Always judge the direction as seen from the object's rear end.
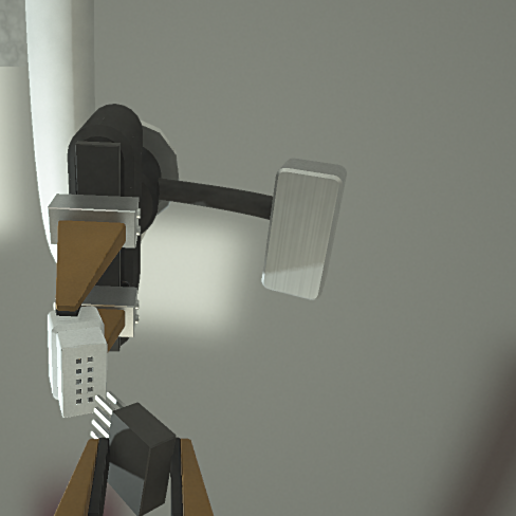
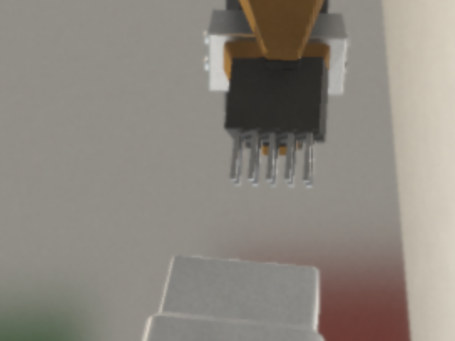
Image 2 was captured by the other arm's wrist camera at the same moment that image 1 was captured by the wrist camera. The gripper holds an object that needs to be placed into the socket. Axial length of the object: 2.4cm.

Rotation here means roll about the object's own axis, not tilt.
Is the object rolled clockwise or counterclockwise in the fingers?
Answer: Clockwise
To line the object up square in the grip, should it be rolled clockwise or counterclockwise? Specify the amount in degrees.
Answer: Counterclockwise, 10°
